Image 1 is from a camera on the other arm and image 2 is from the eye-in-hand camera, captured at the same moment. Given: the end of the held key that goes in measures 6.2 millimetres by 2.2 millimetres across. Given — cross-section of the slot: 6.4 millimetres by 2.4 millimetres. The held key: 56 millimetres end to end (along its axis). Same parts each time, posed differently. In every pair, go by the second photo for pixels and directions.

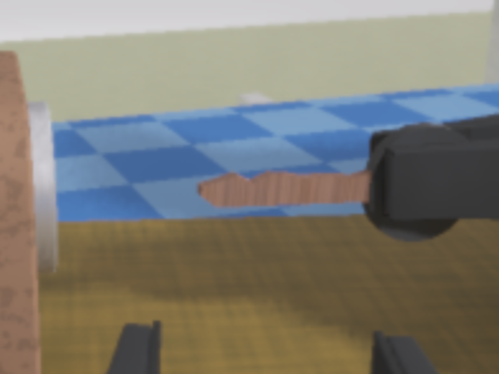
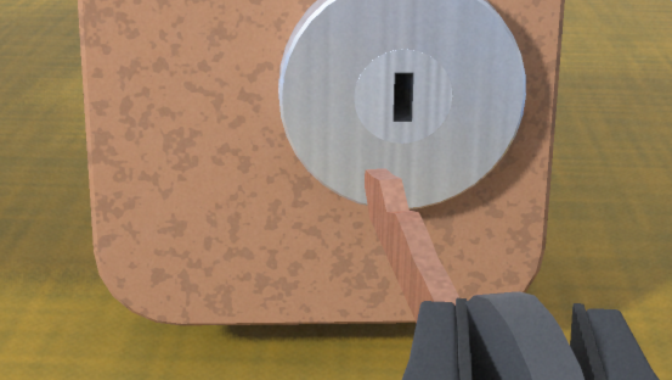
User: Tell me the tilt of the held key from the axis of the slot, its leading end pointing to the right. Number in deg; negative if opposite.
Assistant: -6.5
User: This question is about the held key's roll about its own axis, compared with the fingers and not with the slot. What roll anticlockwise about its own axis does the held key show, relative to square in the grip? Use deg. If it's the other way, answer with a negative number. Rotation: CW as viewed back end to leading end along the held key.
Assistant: -1.1
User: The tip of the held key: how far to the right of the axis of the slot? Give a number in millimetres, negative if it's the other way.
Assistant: -5
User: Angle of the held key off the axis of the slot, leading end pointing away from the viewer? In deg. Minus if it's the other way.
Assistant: -6.1
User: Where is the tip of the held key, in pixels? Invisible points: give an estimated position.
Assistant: [375, 177]
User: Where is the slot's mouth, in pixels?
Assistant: [403, 97]
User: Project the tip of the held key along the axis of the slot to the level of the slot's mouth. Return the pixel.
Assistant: [358, 98]
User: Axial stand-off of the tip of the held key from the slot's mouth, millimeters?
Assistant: 26 mm

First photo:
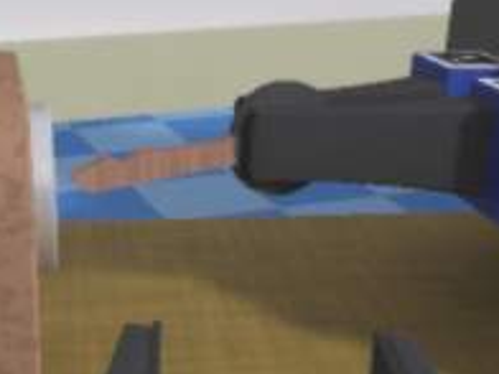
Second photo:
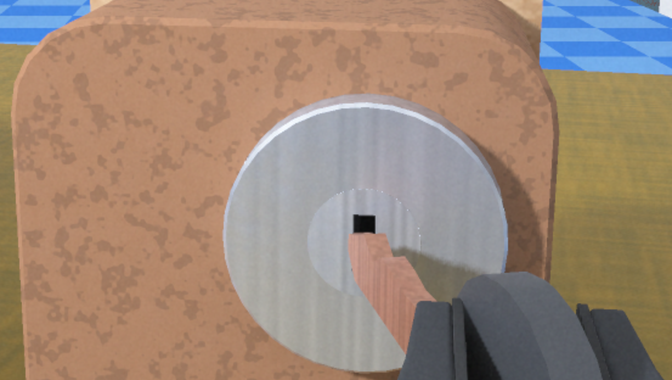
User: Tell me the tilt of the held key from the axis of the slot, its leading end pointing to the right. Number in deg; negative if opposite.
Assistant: -16.8
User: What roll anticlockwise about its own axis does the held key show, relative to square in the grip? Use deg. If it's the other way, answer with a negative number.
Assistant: 0.3
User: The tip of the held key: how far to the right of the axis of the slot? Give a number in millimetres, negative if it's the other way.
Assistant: -1
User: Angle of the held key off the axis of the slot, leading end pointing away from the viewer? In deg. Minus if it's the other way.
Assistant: 4.5
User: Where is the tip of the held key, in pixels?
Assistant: [358, 241]
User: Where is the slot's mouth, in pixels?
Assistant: [363, 243]
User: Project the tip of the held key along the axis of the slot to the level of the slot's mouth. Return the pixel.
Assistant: [360, 229]
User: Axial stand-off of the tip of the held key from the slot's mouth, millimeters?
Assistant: 4 mm
